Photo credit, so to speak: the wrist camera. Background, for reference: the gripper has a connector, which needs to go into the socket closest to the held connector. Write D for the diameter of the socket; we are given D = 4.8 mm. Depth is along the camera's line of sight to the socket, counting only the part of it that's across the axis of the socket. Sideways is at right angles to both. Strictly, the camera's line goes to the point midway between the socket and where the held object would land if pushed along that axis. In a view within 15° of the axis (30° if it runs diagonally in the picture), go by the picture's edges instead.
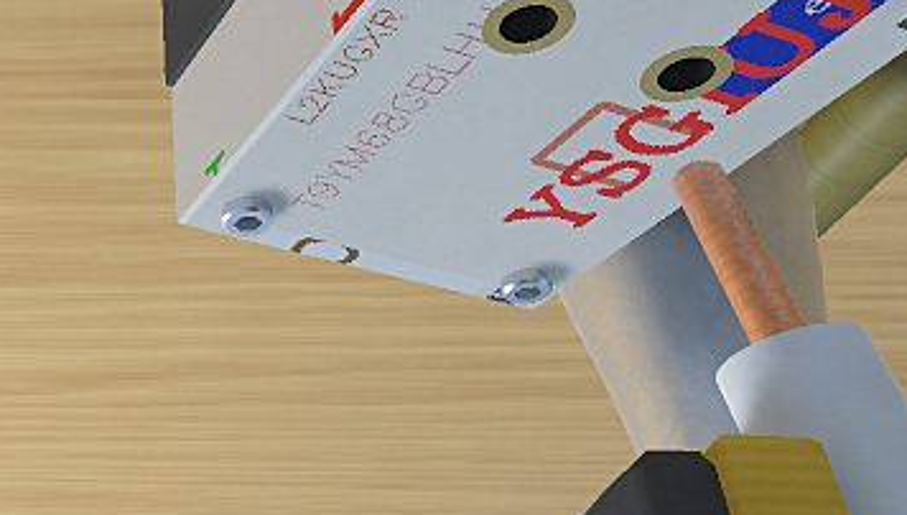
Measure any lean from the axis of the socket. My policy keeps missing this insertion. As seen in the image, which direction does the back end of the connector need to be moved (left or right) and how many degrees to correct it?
Left, 6 degrees
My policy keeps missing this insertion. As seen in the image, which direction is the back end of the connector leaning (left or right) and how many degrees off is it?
Right, 6 degrees
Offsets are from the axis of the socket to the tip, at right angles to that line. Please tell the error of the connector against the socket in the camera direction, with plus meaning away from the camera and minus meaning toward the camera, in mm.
-1.4 mm
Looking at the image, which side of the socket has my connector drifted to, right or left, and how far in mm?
Left, 2.0 mm
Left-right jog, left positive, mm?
-2.0 mm
